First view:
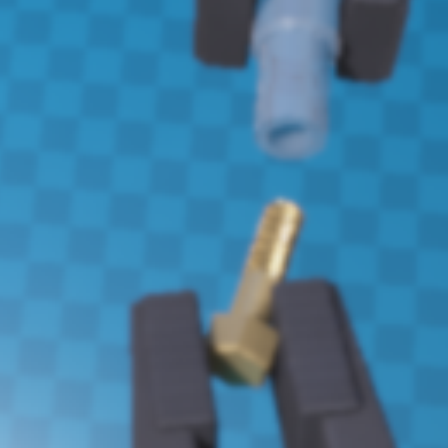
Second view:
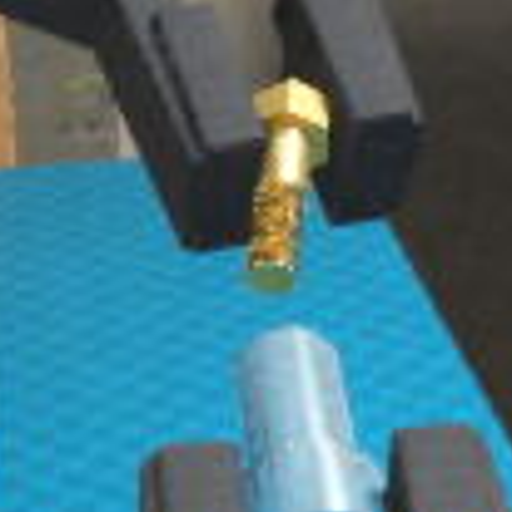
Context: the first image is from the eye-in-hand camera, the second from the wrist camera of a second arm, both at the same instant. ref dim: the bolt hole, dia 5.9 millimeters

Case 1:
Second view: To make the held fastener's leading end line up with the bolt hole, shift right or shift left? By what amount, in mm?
0.0 mm

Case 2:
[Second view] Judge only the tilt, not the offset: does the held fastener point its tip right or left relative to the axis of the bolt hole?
left

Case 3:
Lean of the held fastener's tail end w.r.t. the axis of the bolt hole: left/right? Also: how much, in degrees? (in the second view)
13° right

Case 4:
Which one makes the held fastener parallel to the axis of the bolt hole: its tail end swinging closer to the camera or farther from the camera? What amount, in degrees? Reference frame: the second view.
3° farther

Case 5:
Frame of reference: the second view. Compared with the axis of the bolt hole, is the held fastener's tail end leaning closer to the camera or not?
yes
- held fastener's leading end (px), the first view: (285, 213)
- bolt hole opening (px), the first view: (290, 137)
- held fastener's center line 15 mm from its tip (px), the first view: (253, 309)
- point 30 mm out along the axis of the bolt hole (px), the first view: (277, 345)
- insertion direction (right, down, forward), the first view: [0.12, -0.83, 0.54]
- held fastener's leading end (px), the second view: (270, 279)
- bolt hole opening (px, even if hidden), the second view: (286, 364)
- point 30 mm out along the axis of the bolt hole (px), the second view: (248, 157)
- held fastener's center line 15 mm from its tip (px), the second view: (284, 169)
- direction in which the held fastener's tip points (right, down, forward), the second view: [-0.12, 0.77, -0.63]
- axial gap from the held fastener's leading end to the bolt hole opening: 11.6 mm
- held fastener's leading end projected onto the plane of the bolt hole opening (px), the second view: (286, 365)
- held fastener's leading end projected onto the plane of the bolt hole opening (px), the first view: (290, 138)

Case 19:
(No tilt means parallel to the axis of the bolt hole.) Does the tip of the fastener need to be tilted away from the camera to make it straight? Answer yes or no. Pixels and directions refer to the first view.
no

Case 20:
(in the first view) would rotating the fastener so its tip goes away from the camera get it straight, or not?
no
